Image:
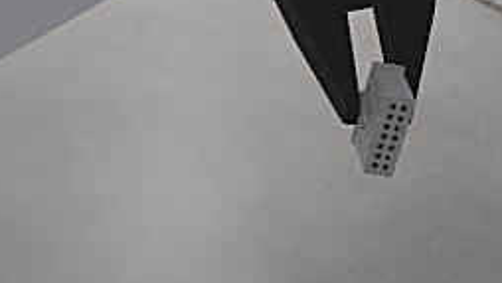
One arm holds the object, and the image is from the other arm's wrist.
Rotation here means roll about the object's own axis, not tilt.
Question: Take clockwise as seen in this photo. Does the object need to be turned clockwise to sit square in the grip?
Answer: No

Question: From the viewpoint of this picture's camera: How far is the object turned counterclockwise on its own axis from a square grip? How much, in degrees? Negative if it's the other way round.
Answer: -10

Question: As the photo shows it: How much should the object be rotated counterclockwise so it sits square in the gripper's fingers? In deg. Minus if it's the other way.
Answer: 10
